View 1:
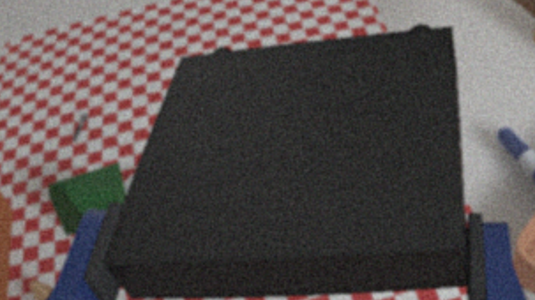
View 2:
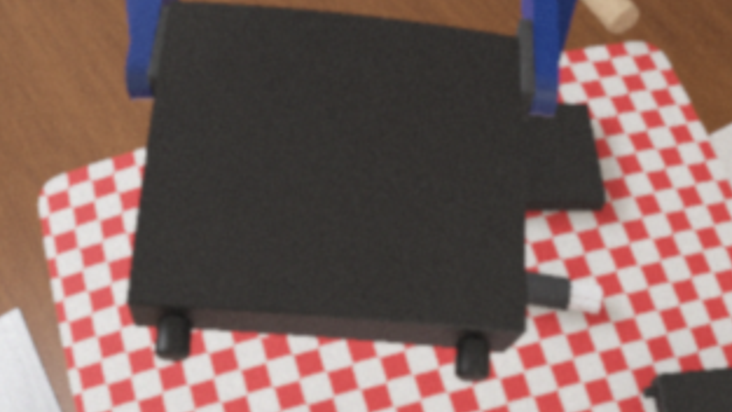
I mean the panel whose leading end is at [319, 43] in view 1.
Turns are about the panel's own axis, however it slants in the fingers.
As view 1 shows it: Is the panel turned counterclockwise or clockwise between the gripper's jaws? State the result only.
counterclockwise
